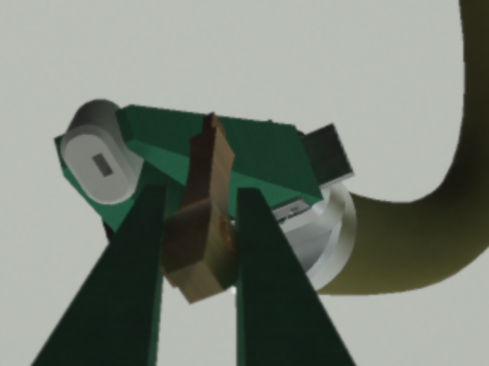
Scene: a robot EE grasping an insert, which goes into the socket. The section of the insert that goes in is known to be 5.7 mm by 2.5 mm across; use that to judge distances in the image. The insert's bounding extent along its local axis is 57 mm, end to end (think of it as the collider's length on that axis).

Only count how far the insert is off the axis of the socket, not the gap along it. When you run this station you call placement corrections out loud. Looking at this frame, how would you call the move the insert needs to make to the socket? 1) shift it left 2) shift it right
1

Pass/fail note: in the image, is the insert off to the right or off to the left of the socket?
Off to the right

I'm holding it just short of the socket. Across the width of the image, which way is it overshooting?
To the right.

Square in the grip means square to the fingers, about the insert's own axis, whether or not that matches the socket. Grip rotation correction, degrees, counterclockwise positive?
-30°

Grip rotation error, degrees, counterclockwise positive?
+30°

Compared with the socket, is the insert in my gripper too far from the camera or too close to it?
It's too close to the camera.
